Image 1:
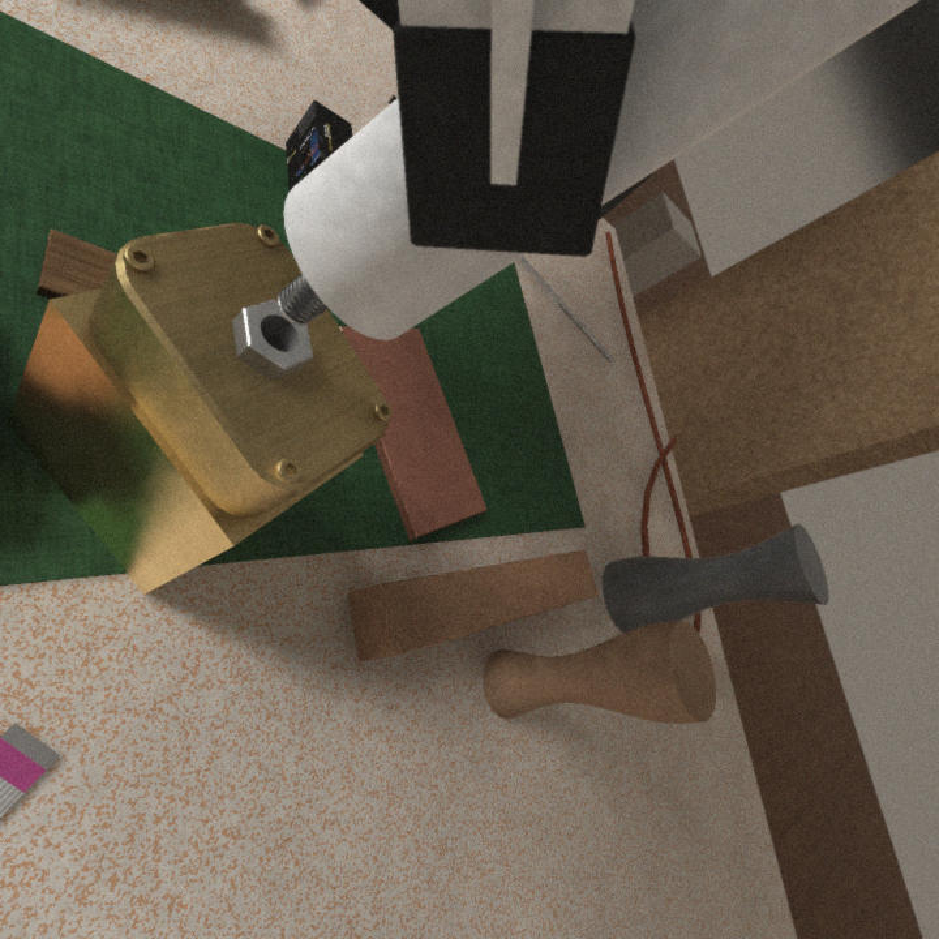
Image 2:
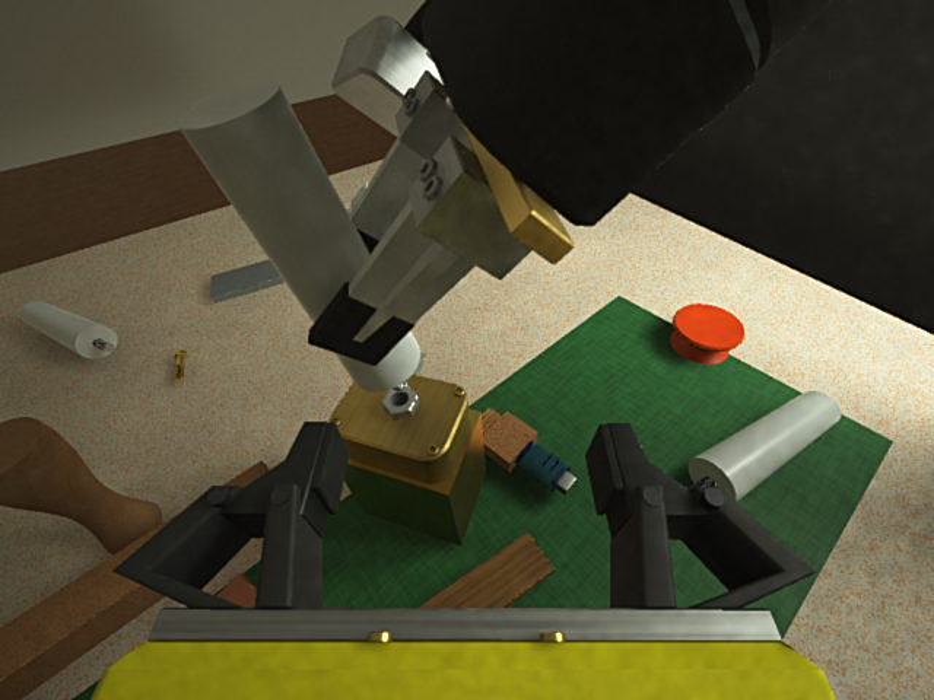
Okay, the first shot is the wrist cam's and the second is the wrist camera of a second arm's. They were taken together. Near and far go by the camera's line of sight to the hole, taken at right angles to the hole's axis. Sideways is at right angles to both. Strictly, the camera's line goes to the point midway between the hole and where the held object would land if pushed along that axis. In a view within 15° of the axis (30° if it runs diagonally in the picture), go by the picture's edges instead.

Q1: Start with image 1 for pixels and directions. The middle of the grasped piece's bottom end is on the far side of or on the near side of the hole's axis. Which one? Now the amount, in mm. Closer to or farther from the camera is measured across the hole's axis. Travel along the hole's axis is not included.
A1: Near side, 1 mm

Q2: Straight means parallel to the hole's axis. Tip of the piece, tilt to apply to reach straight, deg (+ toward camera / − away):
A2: -5°

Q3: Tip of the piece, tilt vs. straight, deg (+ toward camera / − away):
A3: 5°
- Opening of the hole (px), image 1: (280, 333)
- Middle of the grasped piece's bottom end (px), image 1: (293, 307)
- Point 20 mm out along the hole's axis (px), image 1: (328, 283)
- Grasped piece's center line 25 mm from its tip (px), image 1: (381, 243)
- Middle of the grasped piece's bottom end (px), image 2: (399, 383)
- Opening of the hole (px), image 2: (399, 398)
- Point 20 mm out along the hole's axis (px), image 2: (390, 370)
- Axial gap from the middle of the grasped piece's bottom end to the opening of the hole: 10 mm
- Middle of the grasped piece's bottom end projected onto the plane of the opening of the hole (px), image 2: (403, 396)
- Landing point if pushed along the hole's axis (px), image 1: (271, 330)

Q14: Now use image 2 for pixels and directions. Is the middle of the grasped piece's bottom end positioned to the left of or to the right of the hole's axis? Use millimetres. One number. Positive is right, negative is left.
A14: 2

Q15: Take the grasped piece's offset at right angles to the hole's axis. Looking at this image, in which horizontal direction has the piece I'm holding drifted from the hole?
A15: To the right.
